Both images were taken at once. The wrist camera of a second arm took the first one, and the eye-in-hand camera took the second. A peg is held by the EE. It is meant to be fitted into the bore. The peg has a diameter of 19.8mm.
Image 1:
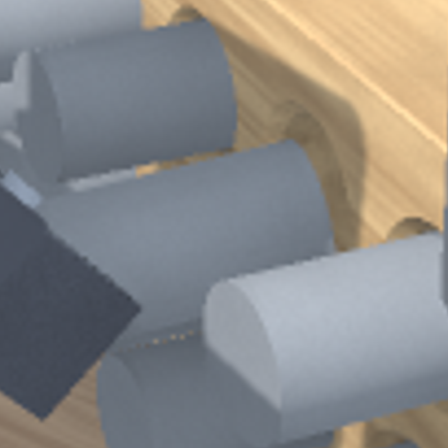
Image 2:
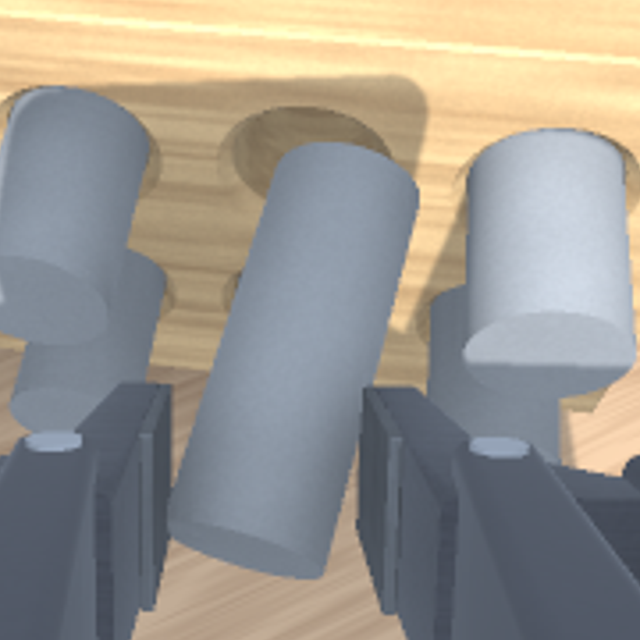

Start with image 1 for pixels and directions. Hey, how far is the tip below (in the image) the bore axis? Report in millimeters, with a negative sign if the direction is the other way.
3.0

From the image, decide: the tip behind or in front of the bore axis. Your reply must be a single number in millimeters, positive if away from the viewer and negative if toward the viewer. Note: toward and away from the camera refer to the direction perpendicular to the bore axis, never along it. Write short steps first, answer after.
Image 1: tip at (308, 211), bore at (303, 189)
Image 2: tip at (346, 188), bore at (304, 172)
Let g be the gap along the axis, d the offset away from image 1's camera, and s the offset downward in image 1
s ≈ 3.0 mm
In image 1 it looks 0.0 mm out along the axis: 0.9 g + 0.44 d = 0.0
In image 2 it looks 5.9 mm across the axis (right is positive): -0.79 d + 0.61 s = 5.9
Solving: g = 2.5 mm, d = -5.2 mm
Final answer: -5.2

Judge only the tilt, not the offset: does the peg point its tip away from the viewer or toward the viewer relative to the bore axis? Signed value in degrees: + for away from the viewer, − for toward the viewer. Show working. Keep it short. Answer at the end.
If it were straight, the peg would be seen about 64° from end-on
It's seen about 76° from end-on
Its rear end leans 76 - 64 = 12° away from the viewer, so its tip points toward the viewer
Final answer: -12

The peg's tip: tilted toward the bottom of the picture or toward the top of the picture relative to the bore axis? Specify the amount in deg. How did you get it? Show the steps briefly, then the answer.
Tip at (308, 211)
20 mm back along its center line: (162, 248)
If it were straight, that would be at (170, 242)
The difference has a component of 4.2 px toward the bottom of the picture
At about 7.76 px/mm, that's 4.2 / 7.76 = 0.5 mm
Its rear end leans asin(0.5 / 20) = 1° that way, so its tip points toward the top of the picture
Final answer: Up, 1°
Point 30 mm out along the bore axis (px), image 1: (98, 234)
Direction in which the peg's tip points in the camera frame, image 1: [0.96, -0.23, 0.15]
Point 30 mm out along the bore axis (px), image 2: (279, 359)
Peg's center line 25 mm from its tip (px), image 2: (299, 353)
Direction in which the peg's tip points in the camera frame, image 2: [0.29, -0.90, 0.34]
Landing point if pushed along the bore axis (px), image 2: (348, 174)
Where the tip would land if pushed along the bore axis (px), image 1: (325, 207)
